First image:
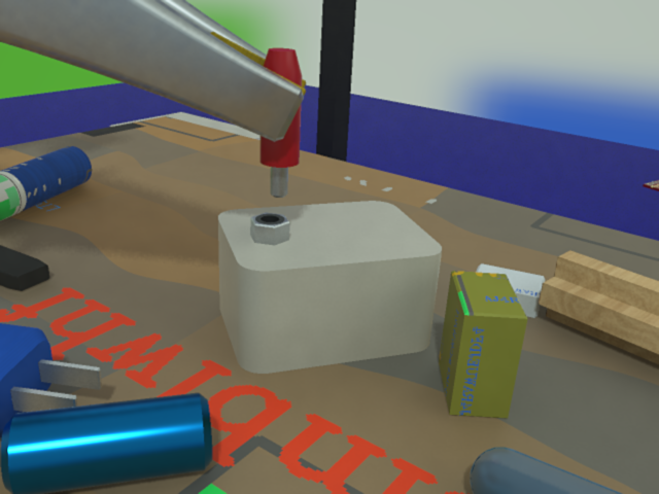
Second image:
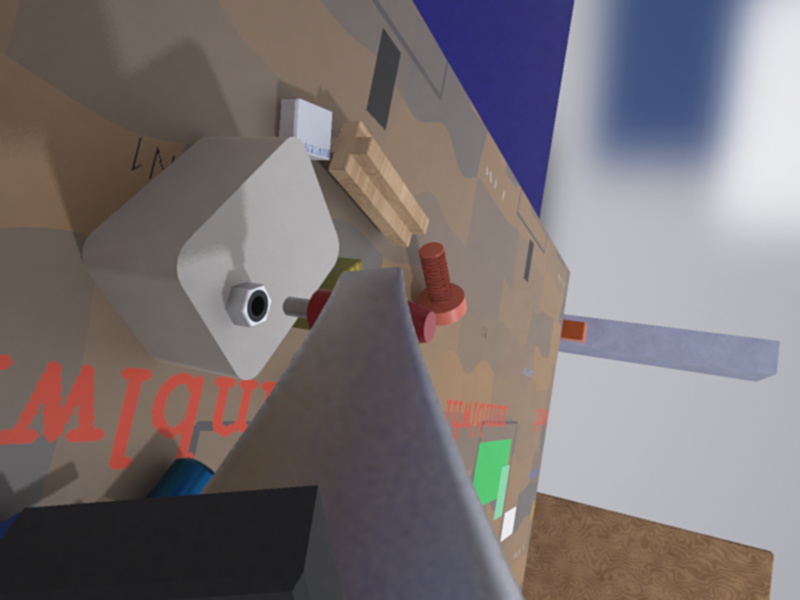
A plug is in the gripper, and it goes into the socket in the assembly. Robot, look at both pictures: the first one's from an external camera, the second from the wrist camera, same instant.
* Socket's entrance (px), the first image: (270, 219)
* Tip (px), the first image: (278, 195)
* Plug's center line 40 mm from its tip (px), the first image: (281, 65)
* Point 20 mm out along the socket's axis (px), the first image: (271, 158)
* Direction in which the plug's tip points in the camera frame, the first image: [-0.05, 0.91, 0.40]
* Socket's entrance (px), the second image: (257, 305)
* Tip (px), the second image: (286, 305)
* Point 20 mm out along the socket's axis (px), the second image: (316, 314)
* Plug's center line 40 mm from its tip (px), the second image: (414, 324)
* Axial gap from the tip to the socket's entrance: 8.1 mm
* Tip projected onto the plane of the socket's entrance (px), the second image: (263, 302)
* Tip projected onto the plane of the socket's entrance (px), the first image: (278, 219)
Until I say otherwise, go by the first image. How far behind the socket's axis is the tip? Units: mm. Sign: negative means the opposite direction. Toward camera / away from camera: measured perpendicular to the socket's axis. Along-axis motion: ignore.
-0.3
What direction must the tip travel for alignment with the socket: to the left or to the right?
Left
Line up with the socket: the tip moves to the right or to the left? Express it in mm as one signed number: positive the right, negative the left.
-2.7
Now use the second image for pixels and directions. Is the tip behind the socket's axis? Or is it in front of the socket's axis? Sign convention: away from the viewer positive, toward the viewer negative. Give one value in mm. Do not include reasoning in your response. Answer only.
2.4
